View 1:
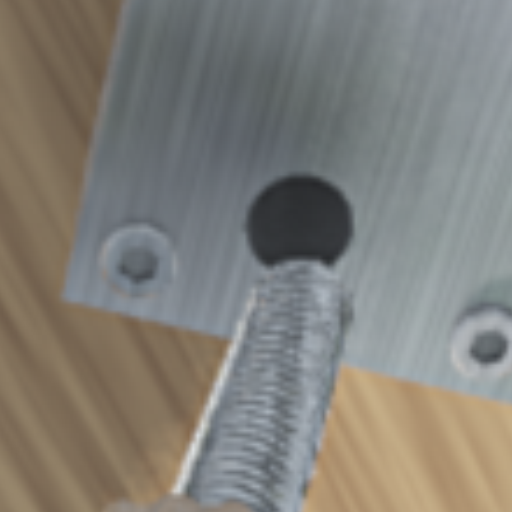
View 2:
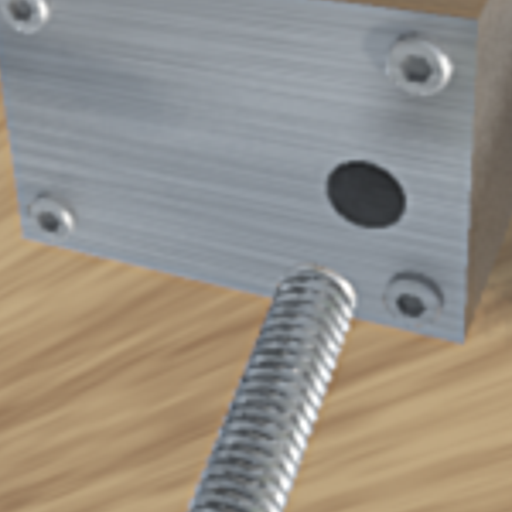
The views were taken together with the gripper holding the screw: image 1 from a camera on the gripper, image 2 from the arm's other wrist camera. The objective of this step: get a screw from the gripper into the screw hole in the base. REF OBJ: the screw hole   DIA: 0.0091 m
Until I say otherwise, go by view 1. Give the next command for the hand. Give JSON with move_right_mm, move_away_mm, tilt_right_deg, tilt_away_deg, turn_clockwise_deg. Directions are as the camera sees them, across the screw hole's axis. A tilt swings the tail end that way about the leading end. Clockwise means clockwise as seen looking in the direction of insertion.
{"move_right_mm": 0.4, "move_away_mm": 0.0, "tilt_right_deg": 10, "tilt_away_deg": 1, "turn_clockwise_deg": 0}
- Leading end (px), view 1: (302, 306)
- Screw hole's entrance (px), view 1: (299, 226)
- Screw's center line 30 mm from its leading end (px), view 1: (242, 492)
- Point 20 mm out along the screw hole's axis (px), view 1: (310, 322)
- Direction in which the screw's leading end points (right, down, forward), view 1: [0.18, -0.50, 0.85]
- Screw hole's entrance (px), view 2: (365, 195)
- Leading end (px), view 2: (318, 289)
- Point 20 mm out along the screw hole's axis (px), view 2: (306, 305)
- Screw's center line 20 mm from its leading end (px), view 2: (258, 448)
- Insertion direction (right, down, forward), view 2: [0.48, -0.46, 0.75]
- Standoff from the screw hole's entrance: 16.8 mm
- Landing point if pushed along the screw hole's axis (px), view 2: (366, 198)
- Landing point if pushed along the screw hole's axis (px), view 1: (294, 227)

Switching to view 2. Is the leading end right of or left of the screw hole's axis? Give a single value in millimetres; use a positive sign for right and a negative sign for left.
0.3
